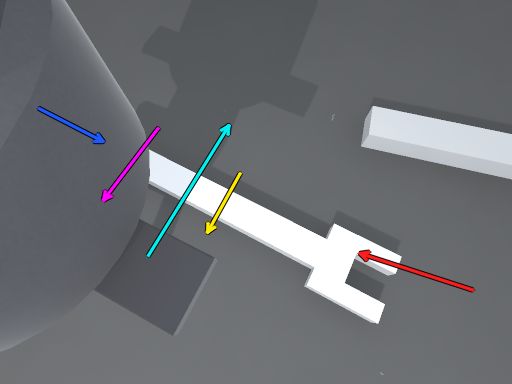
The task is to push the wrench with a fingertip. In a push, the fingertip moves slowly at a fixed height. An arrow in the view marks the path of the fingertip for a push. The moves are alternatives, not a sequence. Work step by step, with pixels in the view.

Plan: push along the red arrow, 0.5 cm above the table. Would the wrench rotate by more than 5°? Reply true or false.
Center of mass: (235, 211)
Path: (472, 290) to (360, 253)
Looking along the push, its line passes 0.1 cm left of the center of mass.
That leaves almost no lever to turn it.
Answer: false

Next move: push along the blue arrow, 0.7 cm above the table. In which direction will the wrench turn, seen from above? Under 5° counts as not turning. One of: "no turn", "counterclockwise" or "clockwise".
Center of mass: (235, 211)
Path: (39, 108) to (103, 141)
Looking along the push, its line passes 0.1 cm left of the center of mass.
That leaves almost no lever to turn it.
Answer: no turn
